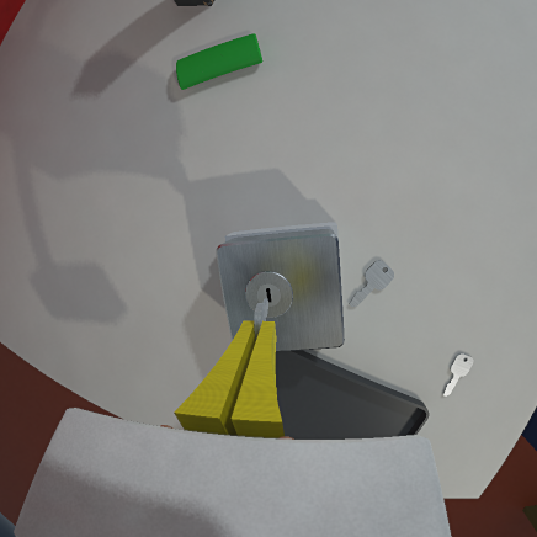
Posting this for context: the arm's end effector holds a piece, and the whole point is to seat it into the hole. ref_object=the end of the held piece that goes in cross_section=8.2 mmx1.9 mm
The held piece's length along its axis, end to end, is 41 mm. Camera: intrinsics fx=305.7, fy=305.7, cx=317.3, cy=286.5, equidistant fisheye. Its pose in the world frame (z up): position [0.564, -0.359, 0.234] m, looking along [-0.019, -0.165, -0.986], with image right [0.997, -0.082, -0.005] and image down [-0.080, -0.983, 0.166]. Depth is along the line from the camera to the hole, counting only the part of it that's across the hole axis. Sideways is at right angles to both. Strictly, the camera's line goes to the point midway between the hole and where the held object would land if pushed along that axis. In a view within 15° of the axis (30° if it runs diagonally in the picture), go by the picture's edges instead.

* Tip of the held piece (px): (266, 303)
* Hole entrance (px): (268, 295)
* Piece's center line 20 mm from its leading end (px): (263, 317)
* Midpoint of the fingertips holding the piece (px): (260, 328)
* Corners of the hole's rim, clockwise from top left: (265, 288), (269, 288), (271, 302), (267, 302)
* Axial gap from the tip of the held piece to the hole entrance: 13.5 mm
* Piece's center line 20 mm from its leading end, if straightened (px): (260, 317)
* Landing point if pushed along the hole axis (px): (270, 296)
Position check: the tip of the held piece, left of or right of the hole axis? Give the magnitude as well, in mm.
Right, 1.0 mm
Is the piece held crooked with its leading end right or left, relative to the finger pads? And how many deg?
Left, 3°
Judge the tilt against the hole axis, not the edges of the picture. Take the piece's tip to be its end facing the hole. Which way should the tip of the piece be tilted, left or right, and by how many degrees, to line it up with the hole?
Right, 3 degrees
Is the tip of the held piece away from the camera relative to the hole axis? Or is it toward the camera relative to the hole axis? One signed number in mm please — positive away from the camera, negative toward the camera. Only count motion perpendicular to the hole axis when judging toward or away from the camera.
0.1
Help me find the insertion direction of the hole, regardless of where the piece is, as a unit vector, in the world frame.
[0.00, 0.12, -0.99]
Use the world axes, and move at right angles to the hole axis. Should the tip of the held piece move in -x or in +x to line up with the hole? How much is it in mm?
-x, 0.8 mm
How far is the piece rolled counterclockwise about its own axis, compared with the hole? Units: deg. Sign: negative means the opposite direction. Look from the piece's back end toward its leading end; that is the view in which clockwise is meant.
-5
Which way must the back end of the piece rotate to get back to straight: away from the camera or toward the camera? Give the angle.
Away from the camera, 2°
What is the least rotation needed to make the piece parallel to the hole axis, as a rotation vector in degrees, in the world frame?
[0, -4, 0]
